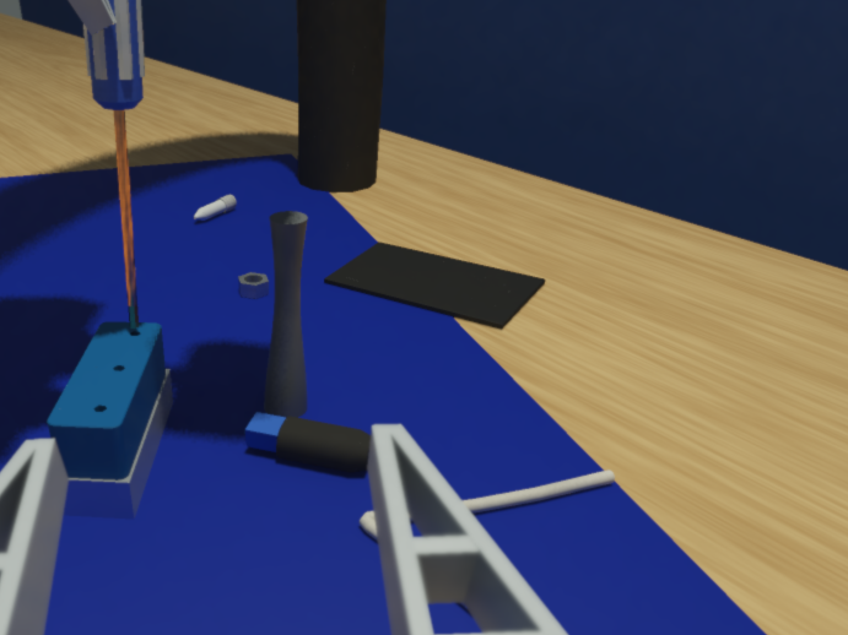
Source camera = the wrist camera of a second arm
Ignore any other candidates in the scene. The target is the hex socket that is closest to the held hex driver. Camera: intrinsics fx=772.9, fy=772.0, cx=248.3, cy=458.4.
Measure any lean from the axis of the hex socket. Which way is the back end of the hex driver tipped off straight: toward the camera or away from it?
The back end is tipped away from the camera.
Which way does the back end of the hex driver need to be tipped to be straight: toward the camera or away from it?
The back end needs to be tipped toward the camera.
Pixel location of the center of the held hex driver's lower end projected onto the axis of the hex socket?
[134, 327]
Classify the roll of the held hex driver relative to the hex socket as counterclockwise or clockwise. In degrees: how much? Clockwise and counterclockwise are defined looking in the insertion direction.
Hard to tell from this view: somewhere between 14 deg clockwise and 44 deg counterclockwise. I'd look again from closer, or from another side.
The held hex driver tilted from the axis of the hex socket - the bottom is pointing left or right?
Left
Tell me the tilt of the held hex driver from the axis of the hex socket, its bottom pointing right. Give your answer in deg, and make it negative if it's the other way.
-2
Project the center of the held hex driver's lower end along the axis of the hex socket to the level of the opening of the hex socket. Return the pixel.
[135, 333]
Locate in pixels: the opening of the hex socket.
[135, 333]
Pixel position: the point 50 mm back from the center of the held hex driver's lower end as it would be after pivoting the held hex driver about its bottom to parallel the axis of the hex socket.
[120, 206]
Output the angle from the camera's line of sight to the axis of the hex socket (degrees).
63 deg
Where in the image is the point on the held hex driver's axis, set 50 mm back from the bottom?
[125, 204]
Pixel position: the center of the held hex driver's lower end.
[134, 327]
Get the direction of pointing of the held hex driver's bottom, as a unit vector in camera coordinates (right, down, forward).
[-0.02, 0.83, 0.56]
